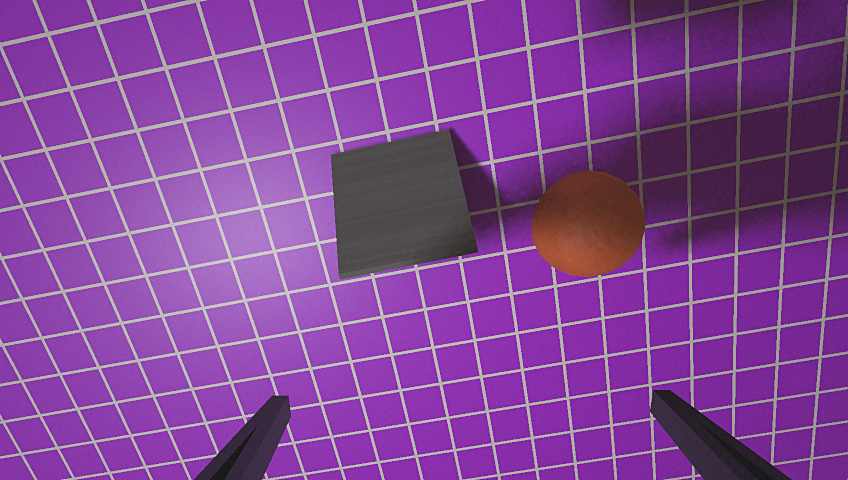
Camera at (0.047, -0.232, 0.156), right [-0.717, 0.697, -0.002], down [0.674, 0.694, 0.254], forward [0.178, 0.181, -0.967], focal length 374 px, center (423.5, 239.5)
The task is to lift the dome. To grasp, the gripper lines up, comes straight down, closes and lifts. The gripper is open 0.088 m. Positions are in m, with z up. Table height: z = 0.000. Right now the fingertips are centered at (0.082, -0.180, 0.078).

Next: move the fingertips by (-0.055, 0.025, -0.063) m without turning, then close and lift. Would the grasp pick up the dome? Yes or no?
No
